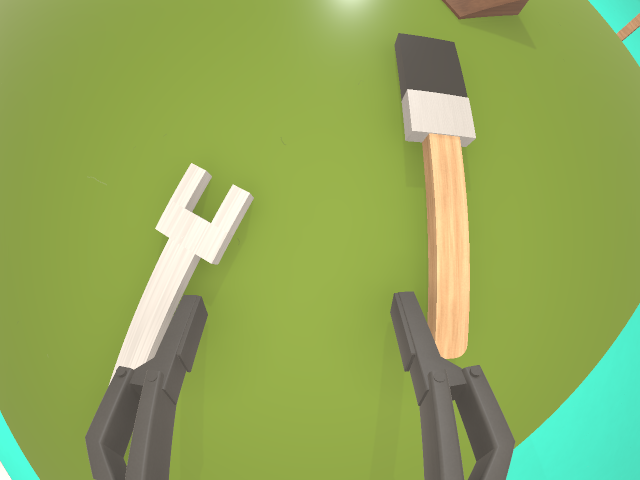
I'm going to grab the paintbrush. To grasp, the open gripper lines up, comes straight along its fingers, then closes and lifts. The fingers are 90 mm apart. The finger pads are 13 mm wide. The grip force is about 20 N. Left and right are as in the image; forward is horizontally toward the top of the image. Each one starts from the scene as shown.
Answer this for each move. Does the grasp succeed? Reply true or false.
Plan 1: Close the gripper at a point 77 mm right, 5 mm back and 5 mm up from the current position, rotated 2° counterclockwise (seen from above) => true
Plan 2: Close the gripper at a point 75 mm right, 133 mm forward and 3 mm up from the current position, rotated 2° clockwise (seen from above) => true
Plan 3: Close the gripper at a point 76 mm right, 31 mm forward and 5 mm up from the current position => true
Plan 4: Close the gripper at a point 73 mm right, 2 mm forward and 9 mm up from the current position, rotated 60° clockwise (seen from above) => false
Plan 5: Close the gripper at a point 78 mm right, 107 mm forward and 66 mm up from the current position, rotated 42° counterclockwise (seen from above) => false
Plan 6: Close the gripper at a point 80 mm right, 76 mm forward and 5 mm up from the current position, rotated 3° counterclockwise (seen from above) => true
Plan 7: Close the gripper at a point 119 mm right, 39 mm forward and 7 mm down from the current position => false
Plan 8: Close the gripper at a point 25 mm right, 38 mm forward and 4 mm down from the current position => false
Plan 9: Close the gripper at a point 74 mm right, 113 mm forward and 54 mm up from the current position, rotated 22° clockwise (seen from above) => false
